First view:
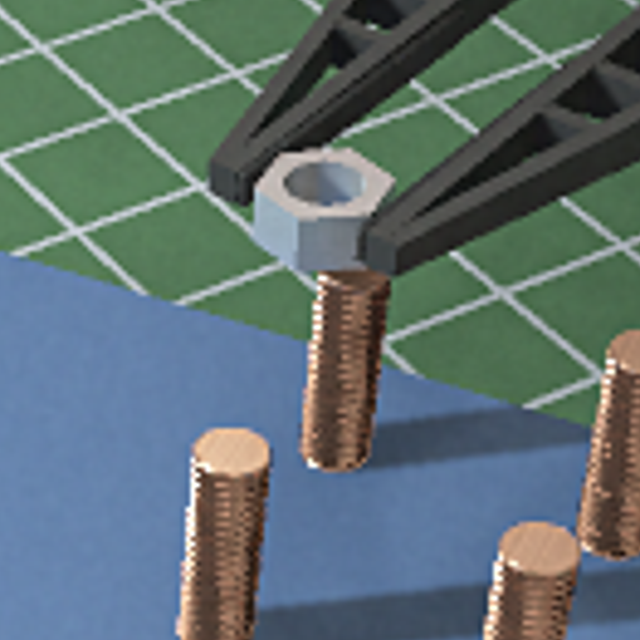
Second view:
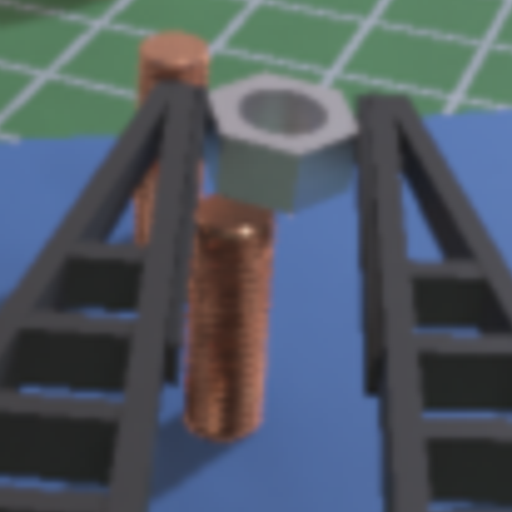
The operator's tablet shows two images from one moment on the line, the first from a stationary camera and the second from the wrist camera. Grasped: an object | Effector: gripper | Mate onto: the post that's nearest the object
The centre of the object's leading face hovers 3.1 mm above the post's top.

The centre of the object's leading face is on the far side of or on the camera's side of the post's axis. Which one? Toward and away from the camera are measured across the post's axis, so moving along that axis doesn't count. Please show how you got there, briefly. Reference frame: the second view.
The second view: leading end at (274, 173), post at (235, 210)
The first view: leading end at (321, 238), post at (356, 266)
Let g be the gap along the axis, d the offset away from the second view's camera, and s the offset to the right in the second view
s ≈ 3.4 mm
In the second view it looks 3.7 mm out along the axis: 0.85 g + 0.53 d - 0.01 s = 3.7
In the first view it looks 2.6 mm out along the axis: 0.81 g - 0.5 d + 0.3 s = 2.6
Solving: g = 3.2 mm, d = 2.0 mm
Answer: far side
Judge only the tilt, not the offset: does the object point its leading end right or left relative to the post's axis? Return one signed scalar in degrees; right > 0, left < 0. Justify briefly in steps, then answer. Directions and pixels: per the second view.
Leading end at (274, 173)
10 mm back along its center line: (287, 81)
If it were straight, that would be at (280, 80)
The difference has a component of 6.4 px right
At about 10.95 px/mm, that's 6.4 / 10.95 = 0.6 mm
Its rear end leans asin(0.6 / 10) = 3° that way, so its leading end points left
Answer: -3
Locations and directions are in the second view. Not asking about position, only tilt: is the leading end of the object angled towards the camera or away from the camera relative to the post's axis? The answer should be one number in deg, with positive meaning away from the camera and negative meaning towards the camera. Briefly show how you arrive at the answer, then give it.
Leading end at (274, 173)
10 mm back along its center line: (287, 81)
If it were straight, that would be at (280, 80)
The difference has a component of 0.8 px towards the camera
At about 5.13 px/mm, that's 0.8 / 5.13 = 0.2 mm
Its rear end leans asin(0.2 / 10) = 1° that way, so its leading end points away from the camera
Answer: 1
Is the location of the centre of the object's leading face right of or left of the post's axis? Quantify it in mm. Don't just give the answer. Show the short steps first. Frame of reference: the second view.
Leading end at (274, 173), post at (235, 210)
Gap along the axis ≈ 3.1 mm
Pushed straight on, it lands at (272, 201)
Its miss has a component of 36.6 px right
Scale that way ≈ 10.63 px/mm
Offset = 36.6 / 10.63 = 3.4 mm
Answer: right, 3.4 mm
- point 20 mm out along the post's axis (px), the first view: (375, 106)
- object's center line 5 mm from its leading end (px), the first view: (324, 198)
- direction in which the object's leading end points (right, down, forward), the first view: [0.05, 0.76, 0.65]
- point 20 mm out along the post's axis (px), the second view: (246, 20)
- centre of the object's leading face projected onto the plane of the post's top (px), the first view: (319, 262)
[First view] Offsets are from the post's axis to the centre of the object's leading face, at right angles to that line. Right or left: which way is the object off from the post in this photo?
It's off to the left.
